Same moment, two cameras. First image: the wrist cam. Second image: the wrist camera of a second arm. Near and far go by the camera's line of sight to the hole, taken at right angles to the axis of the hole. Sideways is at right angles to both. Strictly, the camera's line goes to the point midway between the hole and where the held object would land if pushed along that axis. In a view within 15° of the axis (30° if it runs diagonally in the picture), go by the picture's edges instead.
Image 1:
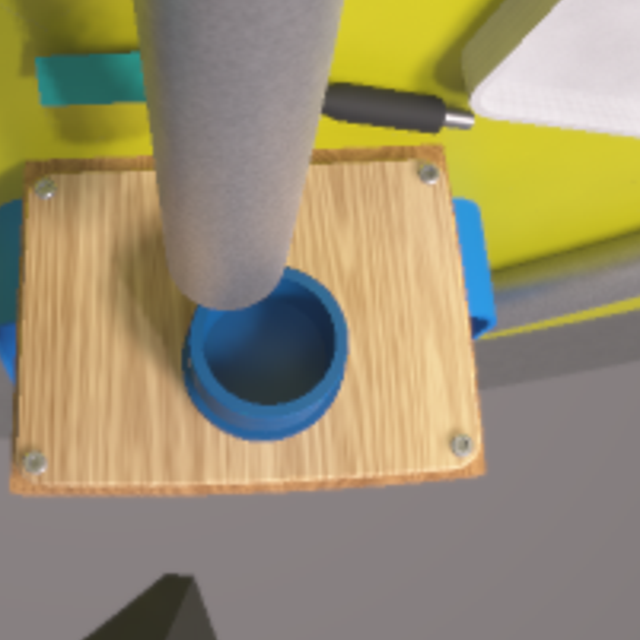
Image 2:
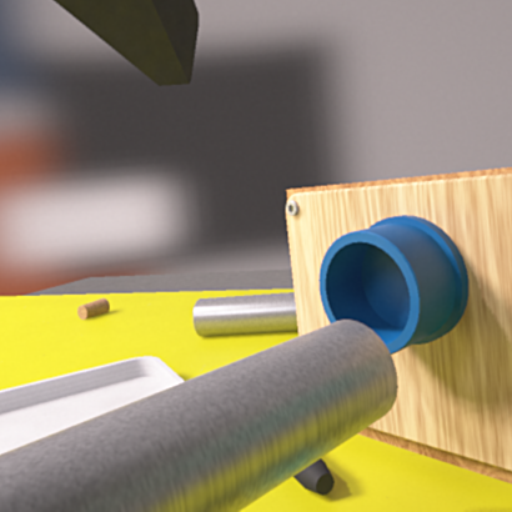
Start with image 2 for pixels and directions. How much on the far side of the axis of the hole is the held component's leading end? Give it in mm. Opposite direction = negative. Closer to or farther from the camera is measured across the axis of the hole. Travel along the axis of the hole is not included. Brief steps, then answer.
Image 2: tip at [355, 369], hole at [364, 294]
Image 1: tip at [226, 253], hole at [269, 339]
Let g be the gap along the axis, d the offset away from image 2's camera, and s the offset downward in image 2
s ≈ 17.0 mm
In image 2 it looks 8.8 mm out along the axis: 0.65 g + 0.76 d - 0.07 s = 8.8
In image 1 it looks -13.4 mm across the axis (right is positive): 0.75 d - 0.66 s = -13.4
Solving: g = 18.8 mm, d = -2.9 mm
So: -2.9
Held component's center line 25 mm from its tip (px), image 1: [228, 206]
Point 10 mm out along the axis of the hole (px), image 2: [342, 302]
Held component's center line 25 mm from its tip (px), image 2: [283, 407]
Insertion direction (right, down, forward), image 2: [0.69, -0.11, 0.72]
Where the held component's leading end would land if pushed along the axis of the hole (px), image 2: [397, 348]
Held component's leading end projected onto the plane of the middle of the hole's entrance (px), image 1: [224, 280]
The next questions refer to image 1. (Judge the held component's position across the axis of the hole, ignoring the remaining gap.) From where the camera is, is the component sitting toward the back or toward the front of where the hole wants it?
back
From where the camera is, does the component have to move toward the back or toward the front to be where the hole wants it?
front
